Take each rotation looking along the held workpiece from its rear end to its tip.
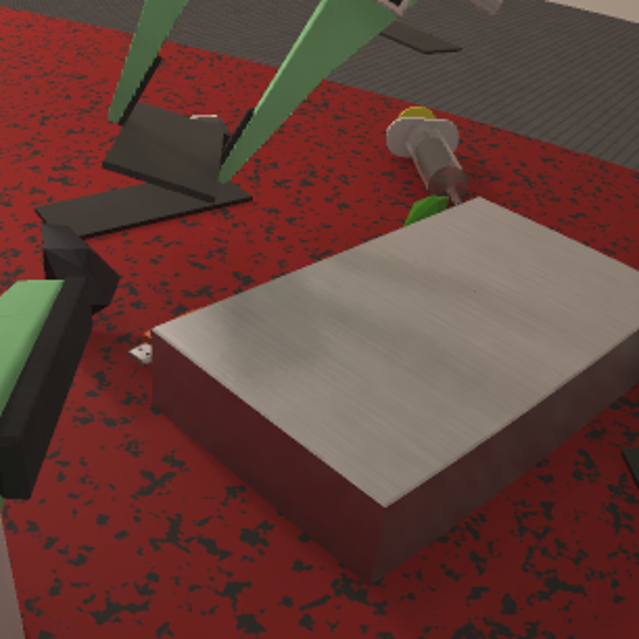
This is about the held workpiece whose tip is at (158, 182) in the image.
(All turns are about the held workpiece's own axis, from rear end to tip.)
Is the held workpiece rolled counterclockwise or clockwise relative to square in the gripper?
Clockwise
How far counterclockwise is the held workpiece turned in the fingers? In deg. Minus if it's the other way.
-12
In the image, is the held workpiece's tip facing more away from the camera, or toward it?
Toward
